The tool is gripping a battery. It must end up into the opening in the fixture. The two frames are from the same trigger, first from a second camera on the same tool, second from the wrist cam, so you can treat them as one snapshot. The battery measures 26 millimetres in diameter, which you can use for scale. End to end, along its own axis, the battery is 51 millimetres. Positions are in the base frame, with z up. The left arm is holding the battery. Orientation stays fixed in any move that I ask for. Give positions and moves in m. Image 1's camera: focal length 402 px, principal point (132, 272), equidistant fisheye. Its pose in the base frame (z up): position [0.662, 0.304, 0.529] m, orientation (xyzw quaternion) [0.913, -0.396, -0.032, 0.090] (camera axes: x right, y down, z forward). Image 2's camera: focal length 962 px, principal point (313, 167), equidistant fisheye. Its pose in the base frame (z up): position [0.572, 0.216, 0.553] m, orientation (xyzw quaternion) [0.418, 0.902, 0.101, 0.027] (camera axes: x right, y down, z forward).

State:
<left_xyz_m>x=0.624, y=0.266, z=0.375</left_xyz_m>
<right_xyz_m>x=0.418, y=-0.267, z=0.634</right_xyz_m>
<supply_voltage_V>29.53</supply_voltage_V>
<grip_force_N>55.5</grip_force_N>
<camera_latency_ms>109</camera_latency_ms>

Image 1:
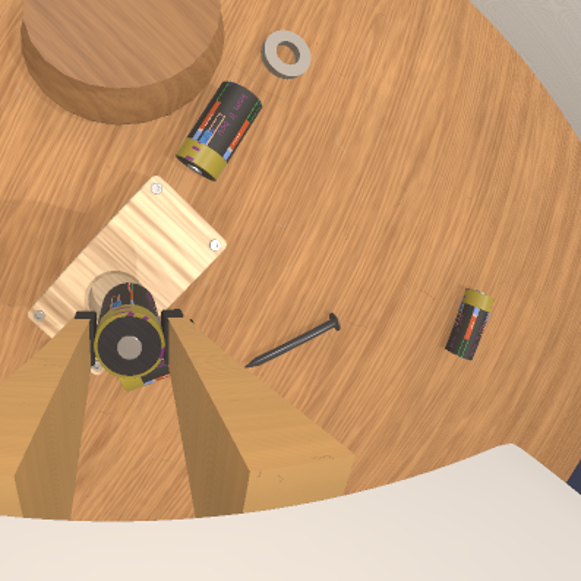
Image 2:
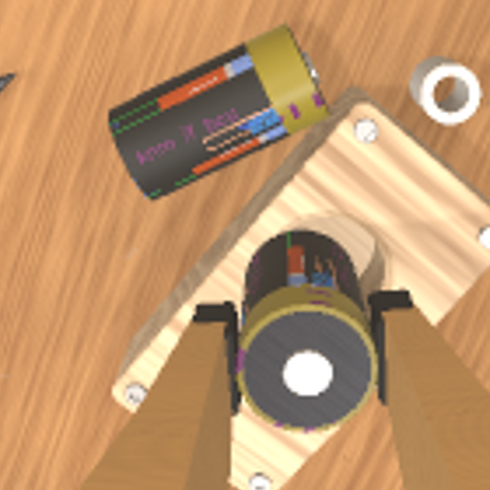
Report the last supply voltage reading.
29.53 V
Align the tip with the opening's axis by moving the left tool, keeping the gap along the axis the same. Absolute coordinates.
x=0.620, y=0.272, z=0.375
